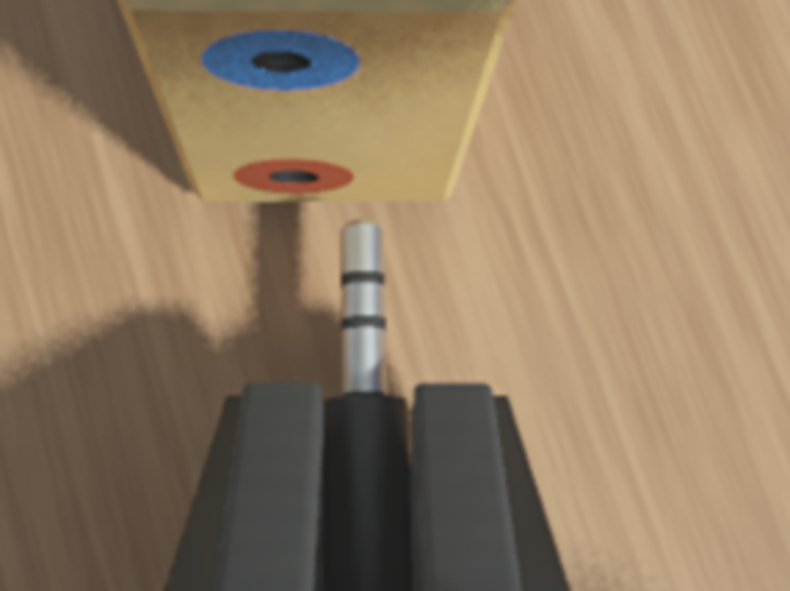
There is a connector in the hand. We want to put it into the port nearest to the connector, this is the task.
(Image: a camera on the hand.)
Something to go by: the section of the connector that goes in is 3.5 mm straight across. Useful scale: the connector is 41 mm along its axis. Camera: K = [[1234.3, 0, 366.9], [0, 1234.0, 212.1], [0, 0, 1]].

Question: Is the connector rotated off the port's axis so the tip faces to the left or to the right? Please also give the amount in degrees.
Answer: Left, 1°

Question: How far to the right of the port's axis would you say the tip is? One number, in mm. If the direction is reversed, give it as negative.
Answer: 5.4

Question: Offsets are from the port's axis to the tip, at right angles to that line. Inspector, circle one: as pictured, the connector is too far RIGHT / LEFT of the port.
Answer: Right
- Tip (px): (361, 223)
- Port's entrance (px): (293, 176)
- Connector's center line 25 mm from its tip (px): (367, 550)
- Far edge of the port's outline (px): (294, 184)
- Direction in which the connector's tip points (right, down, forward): [-0.02, -0.96, 0.28]
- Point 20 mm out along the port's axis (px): (290, 431)
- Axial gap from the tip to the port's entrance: 3.6 mm
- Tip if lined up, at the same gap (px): (293, 221)
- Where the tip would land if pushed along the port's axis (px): (361, 179)
